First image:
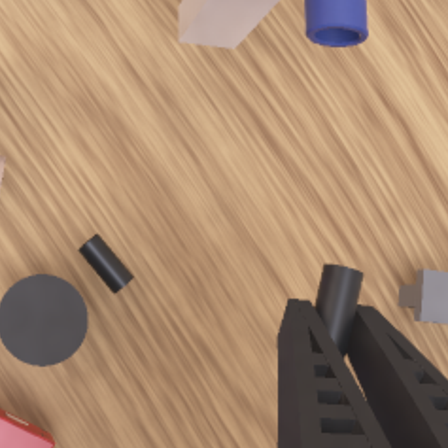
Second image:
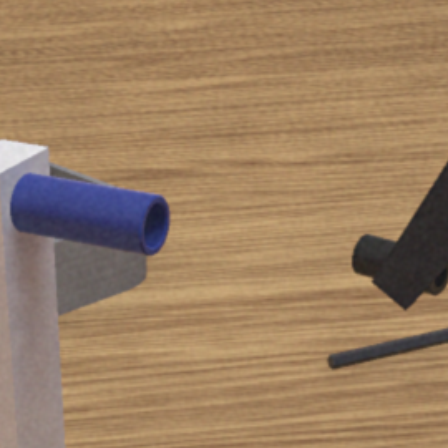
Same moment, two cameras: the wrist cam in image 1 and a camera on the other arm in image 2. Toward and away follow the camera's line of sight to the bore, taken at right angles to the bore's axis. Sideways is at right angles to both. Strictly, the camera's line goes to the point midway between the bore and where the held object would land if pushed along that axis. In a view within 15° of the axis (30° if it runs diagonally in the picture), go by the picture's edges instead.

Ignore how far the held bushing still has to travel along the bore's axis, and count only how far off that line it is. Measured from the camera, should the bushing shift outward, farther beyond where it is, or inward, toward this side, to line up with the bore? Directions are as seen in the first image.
Outward

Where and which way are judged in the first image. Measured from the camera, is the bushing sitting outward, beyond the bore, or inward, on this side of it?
Inward

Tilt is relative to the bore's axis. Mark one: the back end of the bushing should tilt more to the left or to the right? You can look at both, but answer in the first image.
right

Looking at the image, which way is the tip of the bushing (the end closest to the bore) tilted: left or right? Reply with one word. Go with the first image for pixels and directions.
right
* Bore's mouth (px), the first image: (337, 37)
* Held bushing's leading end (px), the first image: (343, 269)
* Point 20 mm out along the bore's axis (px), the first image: (339, 142)
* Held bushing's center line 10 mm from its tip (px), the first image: (331, 325)
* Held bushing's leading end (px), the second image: (363, 254)
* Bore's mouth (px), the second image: (156, 225)
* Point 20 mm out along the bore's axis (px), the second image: (248, 242)
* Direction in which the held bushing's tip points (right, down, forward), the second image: [-0.76, -0.28, 0.58]
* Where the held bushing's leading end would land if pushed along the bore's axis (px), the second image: (158, 217)
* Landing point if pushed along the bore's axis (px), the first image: (344, 35)

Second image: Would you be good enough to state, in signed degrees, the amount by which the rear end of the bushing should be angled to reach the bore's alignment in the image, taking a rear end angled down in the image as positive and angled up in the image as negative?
-5°

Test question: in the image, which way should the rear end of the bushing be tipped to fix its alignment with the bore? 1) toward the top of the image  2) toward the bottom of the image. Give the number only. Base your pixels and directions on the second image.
1
